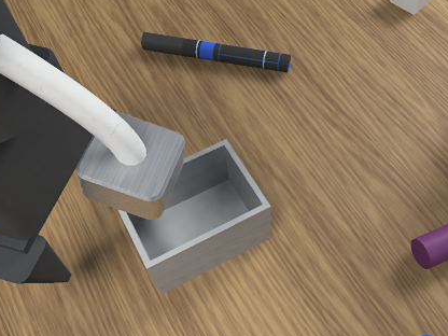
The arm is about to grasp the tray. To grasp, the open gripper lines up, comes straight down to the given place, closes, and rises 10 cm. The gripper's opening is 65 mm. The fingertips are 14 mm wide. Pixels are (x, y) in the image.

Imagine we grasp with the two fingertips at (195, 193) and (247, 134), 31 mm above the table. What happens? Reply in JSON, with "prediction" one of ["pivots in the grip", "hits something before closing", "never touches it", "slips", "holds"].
{"prediction": "holds"}
